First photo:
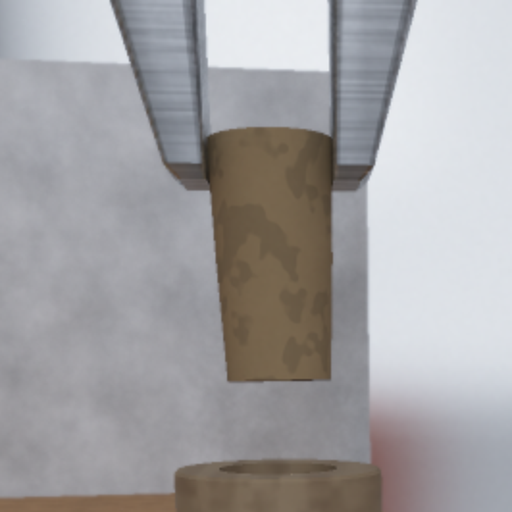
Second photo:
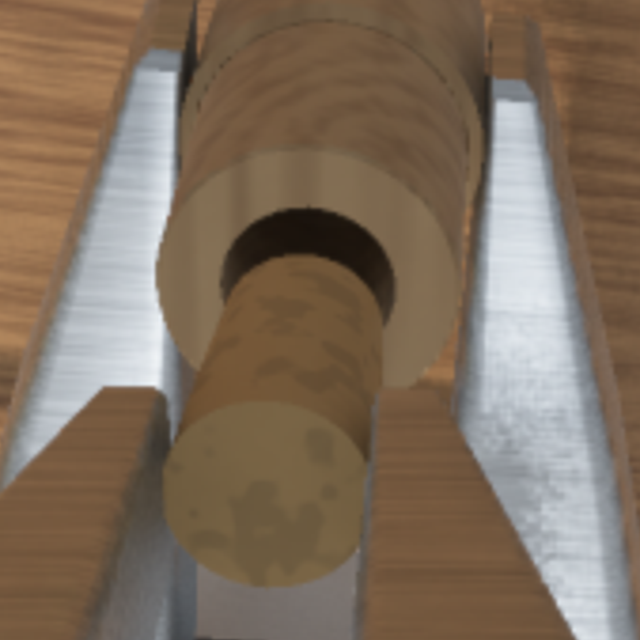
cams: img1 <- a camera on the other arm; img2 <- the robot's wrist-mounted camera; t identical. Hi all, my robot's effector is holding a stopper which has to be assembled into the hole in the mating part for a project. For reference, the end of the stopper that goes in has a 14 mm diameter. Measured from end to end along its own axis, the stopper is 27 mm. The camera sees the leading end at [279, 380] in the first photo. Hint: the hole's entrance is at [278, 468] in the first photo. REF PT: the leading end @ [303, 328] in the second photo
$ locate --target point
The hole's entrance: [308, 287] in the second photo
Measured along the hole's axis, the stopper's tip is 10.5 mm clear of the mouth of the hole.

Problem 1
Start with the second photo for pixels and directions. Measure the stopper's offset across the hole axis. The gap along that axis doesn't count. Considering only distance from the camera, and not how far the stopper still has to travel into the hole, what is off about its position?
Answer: It is too close to the camera
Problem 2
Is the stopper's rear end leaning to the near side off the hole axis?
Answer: Yes
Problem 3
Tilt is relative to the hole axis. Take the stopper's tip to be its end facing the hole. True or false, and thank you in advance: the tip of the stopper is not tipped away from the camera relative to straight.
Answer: False
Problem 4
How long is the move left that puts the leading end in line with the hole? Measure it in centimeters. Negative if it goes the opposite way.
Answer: 0.01
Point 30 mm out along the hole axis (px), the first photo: [270, 209]
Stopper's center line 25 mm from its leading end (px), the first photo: [270, 162]
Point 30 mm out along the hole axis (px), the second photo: [277, 471]
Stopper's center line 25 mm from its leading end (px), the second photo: [271, 479]
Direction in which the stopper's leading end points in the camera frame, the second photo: [0.00, -0.45, 0.89]
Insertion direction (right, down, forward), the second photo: [-0.01, -0.49, 0.87]
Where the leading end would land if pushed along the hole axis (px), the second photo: [312, 270]
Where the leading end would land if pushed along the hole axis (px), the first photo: [282, 466]
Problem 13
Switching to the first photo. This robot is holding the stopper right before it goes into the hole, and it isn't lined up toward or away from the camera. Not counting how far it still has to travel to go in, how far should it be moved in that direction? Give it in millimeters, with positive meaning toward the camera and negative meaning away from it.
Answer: +1.6 mm
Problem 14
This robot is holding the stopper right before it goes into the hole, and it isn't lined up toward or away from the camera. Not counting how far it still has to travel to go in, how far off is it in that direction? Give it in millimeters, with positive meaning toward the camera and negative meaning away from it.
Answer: -1.6 mm
